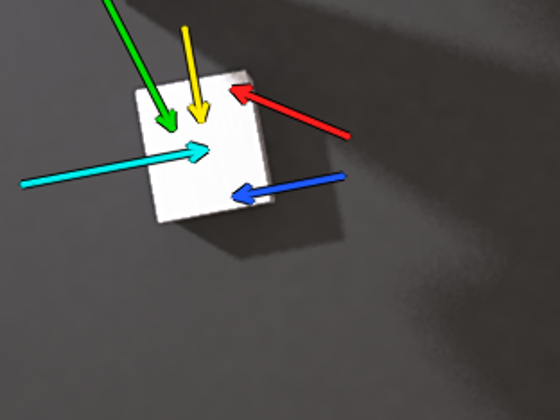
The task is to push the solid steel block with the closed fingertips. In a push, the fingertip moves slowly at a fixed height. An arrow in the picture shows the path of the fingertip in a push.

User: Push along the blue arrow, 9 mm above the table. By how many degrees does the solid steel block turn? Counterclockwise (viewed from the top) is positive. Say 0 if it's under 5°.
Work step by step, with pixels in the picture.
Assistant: The push goes from [342, 176] to [235, 196].
In the picture, it goes mostly left.
The center of mass is at [207, 148].
The push's line passes below the center of mass.
Pushing left, below the center of mass, turns it clockwise.
Answer: -28
